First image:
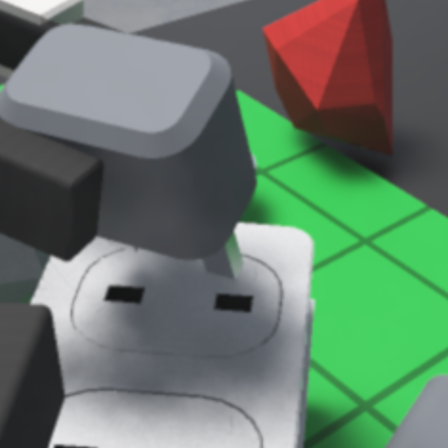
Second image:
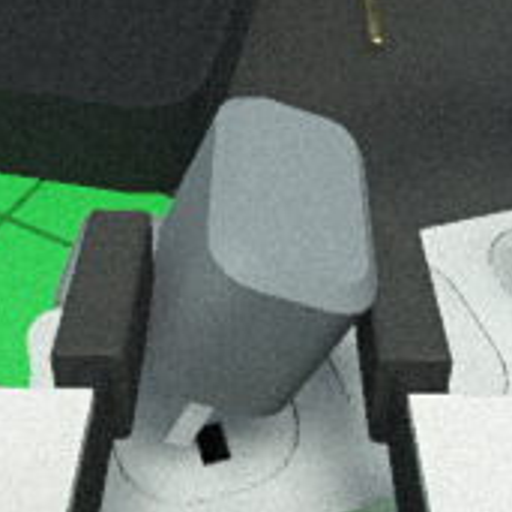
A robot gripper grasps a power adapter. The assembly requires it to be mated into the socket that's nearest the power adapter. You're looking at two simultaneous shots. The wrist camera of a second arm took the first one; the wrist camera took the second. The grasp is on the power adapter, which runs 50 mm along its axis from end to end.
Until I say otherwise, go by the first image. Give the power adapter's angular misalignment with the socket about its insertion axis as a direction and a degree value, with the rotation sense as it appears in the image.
clockwise 19 deg

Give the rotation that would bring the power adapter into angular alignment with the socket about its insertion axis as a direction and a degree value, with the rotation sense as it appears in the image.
anticlockwise 19 deg

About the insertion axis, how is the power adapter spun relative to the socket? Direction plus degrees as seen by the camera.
CW 19°

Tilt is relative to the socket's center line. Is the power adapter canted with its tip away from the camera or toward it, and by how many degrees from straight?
Tip away from the camera, 16°

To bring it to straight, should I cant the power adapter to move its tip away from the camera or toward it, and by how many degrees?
Tip toward the camera, 16°

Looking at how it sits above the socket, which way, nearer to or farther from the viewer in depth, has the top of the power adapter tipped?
Toward the viewer

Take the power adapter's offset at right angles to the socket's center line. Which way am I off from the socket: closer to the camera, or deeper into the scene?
Deeper into the scene.

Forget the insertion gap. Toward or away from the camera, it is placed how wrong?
Too far away from the camera

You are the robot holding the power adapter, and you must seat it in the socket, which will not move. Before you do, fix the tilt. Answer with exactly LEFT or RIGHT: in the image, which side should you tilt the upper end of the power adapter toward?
RIGHT

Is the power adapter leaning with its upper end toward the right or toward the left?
Its upper end is leaning toward the left.
